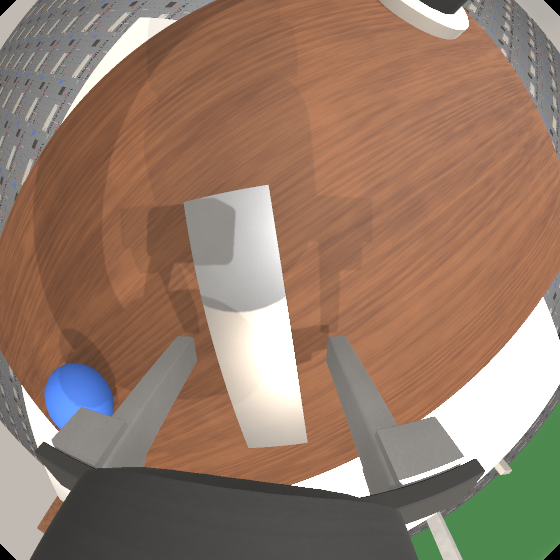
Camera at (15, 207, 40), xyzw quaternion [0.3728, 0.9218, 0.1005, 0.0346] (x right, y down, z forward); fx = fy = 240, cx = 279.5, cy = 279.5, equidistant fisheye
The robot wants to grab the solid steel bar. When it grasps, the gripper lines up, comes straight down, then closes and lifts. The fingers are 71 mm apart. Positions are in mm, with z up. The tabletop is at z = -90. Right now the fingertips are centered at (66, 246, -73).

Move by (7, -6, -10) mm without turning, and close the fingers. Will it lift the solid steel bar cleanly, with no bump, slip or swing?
Yes.
